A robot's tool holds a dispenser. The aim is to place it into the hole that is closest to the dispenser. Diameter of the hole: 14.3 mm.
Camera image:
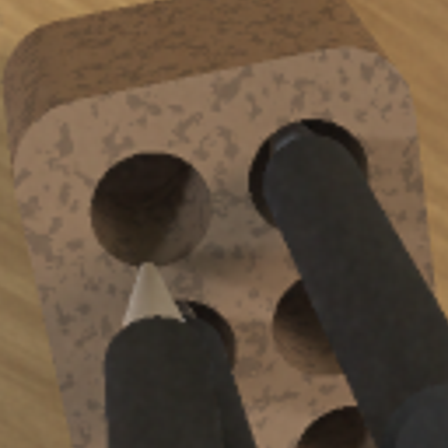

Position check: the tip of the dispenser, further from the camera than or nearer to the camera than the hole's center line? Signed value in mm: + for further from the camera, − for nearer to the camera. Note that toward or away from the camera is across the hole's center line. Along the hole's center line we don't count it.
5.3
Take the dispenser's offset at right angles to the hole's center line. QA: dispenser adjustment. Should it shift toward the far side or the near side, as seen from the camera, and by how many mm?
Near side, 5.3 mm
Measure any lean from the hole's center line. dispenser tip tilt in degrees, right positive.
4
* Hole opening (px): [151, 210]
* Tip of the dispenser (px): [147, 268]
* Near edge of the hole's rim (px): [135, 154]
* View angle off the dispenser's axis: 22 deg
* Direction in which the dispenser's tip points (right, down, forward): [-0.05, -0.48, 0.87]
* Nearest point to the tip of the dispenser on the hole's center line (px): [154, 222]
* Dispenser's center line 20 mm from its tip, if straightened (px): [166, 339]
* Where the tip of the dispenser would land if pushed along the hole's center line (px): [144, 256]
